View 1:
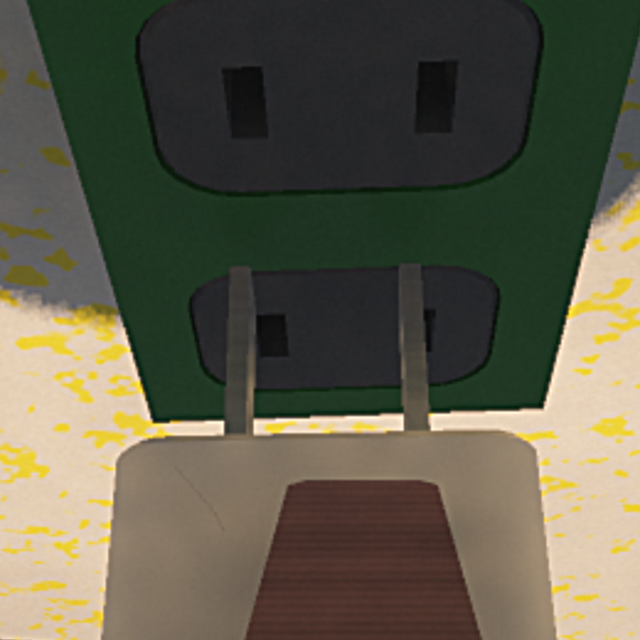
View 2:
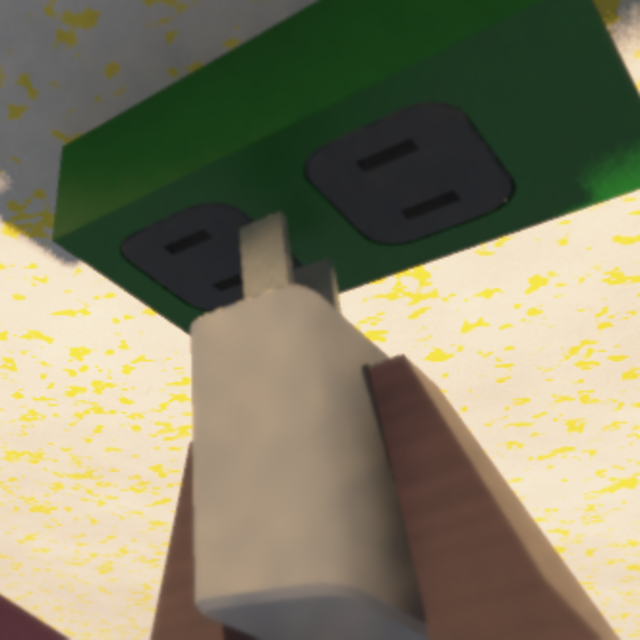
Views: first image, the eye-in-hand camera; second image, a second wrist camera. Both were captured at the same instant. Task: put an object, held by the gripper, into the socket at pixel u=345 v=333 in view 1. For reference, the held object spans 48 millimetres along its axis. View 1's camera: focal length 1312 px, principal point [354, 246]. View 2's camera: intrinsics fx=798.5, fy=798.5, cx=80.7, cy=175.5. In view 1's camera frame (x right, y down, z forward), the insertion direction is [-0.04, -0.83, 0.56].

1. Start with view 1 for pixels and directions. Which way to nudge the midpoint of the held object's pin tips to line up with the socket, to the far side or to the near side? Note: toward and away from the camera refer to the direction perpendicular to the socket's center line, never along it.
Far side
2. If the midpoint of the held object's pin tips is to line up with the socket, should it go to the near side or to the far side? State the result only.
Far side
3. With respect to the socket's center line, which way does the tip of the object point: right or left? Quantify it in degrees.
Right, 0.9°
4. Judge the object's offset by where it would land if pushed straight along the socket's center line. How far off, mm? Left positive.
1.4 mm
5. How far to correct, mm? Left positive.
-1.4 mm
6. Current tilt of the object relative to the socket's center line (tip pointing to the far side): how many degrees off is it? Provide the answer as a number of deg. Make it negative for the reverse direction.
0.0
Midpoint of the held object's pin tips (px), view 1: [326, 283]
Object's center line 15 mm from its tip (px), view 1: [328, 464]
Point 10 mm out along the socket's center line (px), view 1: [349, 439]
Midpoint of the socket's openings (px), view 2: [212, 262]
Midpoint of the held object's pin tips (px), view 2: [287, 243]
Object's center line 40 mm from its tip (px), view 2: [323, 545]
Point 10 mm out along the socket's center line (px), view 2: [215, 319]
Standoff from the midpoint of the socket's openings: 3.2 mm
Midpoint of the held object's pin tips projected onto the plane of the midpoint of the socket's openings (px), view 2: [284, 225]
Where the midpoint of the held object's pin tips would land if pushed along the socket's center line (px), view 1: [325, 249]
